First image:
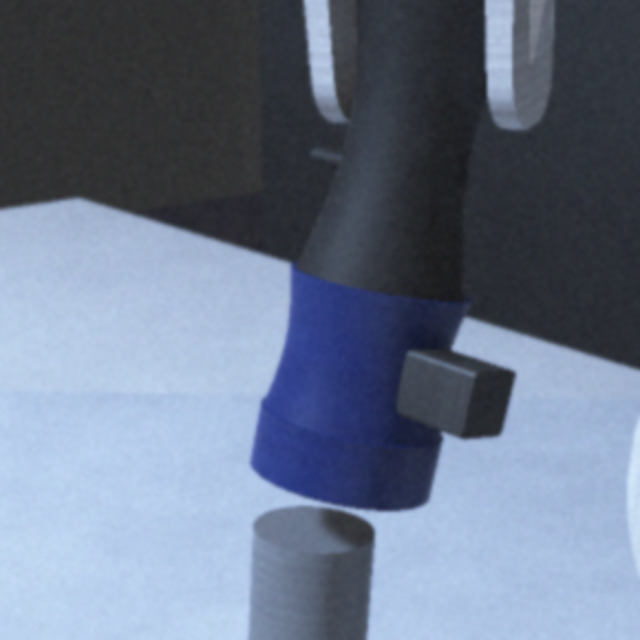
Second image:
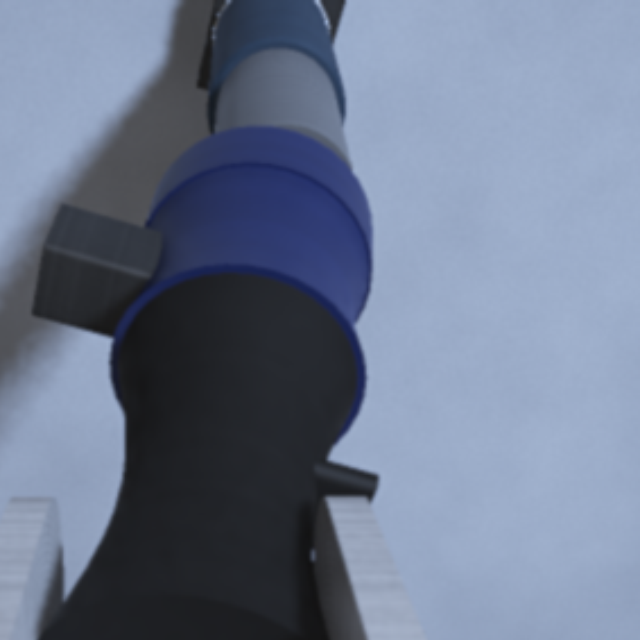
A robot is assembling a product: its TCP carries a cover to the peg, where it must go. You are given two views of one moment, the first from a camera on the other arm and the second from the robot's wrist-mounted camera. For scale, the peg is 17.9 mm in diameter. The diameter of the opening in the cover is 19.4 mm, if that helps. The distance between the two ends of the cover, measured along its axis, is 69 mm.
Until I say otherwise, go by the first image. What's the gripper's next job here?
Swing the cover's rear end 8° to the left and 4° toward the viewer, pivoting on its leading end. Shift the cover 0.3 cm to the left. Then push it straight on.
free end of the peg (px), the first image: [314, 528]
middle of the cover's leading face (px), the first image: [339, 479]
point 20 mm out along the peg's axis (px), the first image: [322, 397]
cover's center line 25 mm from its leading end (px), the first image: [374, 309]
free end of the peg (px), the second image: [283, 199]
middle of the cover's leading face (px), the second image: [259, 234]
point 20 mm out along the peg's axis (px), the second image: [288, 265]
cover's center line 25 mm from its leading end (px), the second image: [239, 356]
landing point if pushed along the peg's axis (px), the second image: [259, 209]
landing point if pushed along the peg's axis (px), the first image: [335, 530]
